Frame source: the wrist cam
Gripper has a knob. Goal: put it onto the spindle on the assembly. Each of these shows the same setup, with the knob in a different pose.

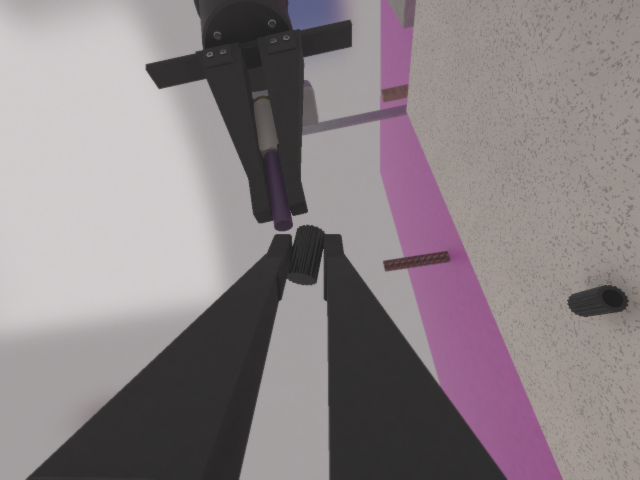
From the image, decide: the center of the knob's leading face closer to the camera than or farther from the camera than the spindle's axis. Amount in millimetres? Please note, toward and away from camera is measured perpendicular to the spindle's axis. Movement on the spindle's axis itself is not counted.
farther, 3.3 mm
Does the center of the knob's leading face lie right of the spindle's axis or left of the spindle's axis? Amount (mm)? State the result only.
right, 12.1 mm
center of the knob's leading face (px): (311, 232)
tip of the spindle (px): (283, 226)
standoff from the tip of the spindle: 4.5 mm

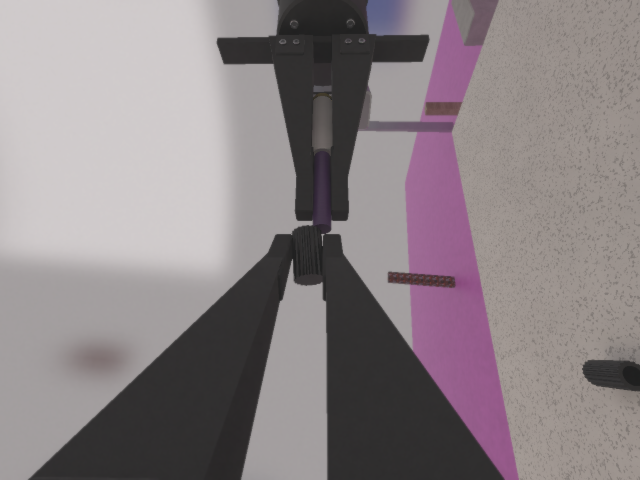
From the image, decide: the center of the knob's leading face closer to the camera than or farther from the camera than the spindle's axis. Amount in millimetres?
farther, 2.1 mm
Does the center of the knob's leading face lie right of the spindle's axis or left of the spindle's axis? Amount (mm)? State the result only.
left, 7.2 mm
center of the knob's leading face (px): (306, 232)
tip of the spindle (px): (321, 229)
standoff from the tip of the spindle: 0.8 mm

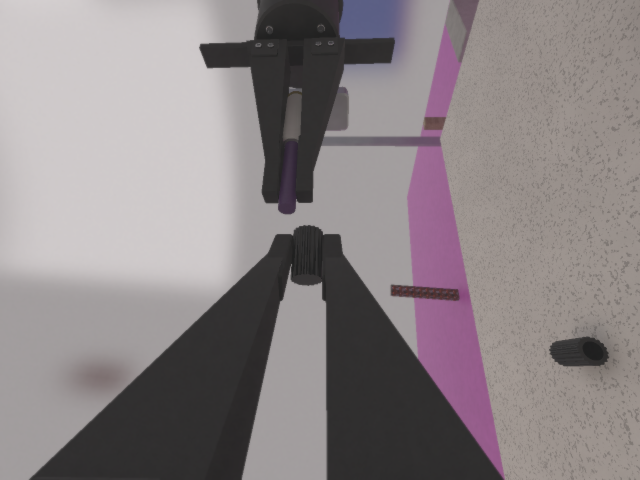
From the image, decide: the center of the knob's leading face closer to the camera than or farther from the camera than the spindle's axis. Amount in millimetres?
closer, 1.2 mm
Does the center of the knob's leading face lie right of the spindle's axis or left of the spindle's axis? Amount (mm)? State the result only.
right, 11.1 mm
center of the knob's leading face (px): (308, 232)
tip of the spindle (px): (286, 209)
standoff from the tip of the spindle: 14.3 mm

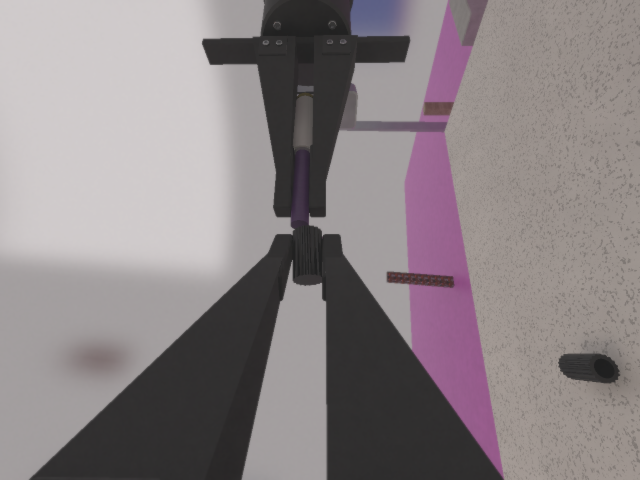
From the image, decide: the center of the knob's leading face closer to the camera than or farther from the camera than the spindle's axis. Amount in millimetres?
closer, 0.7 mm
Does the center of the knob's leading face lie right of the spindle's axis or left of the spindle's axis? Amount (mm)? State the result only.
right, 3.8 mm
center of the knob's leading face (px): (307, 232)
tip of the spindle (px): (299, 225)
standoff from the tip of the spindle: 4.4 mm

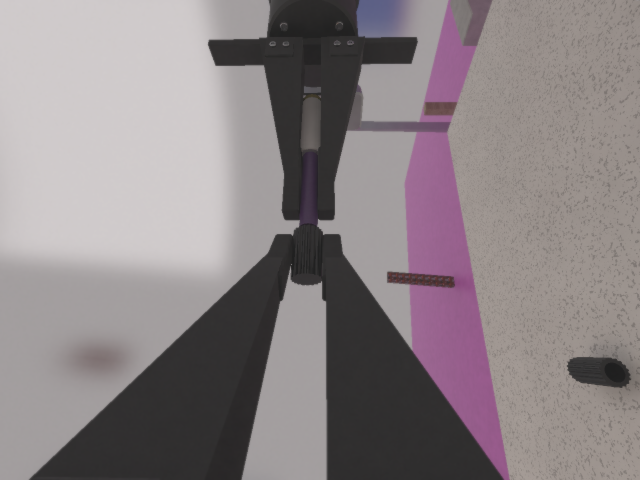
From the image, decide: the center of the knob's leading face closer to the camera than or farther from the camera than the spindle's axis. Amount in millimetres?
0.0 mm
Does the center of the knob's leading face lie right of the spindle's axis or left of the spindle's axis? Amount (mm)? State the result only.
0.0 mm
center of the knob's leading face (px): (308, 232)
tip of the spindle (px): (308, 228)
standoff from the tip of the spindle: 2.4 mm
